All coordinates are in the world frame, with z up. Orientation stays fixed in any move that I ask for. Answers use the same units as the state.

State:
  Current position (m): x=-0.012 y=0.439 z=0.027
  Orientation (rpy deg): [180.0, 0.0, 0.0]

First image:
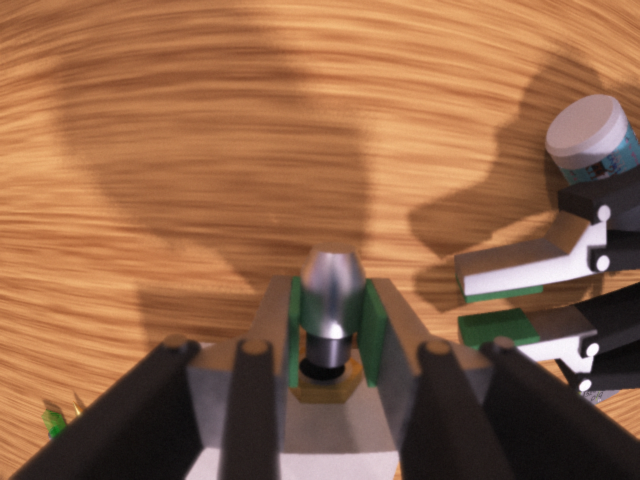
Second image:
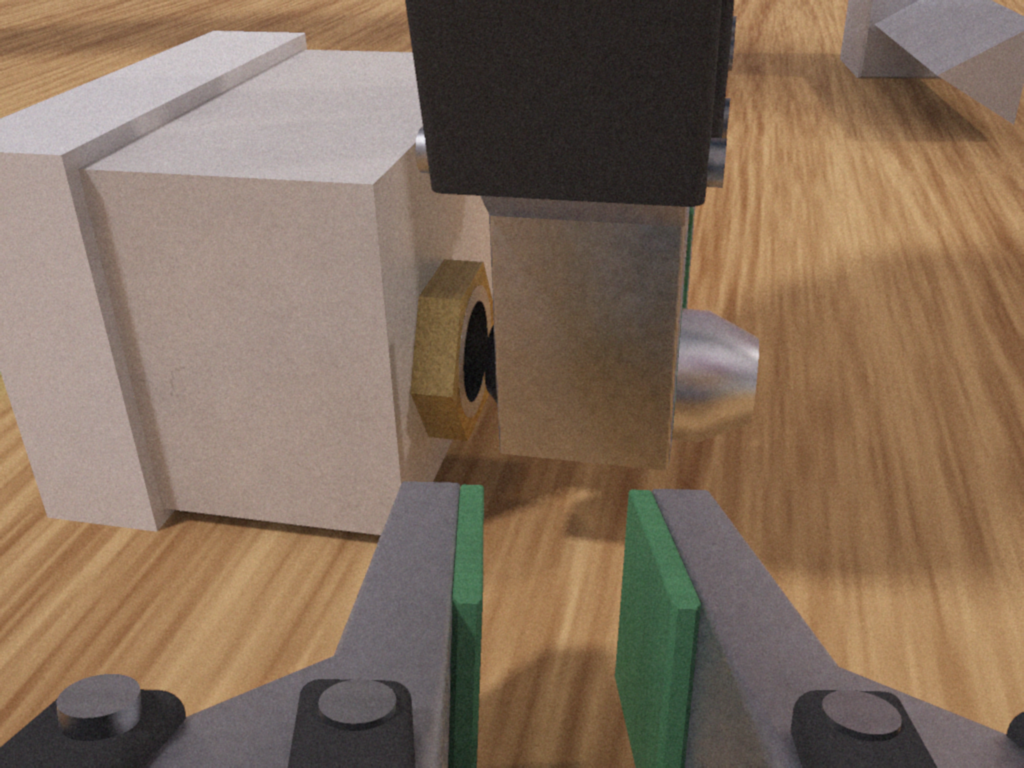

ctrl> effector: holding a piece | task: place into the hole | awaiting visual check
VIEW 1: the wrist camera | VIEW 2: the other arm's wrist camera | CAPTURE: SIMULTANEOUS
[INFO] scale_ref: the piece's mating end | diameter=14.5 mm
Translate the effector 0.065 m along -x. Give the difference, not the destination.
x=-0.065 y=0.000 z=0.000

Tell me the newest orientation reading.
[180.0, 0.0, 0.0]
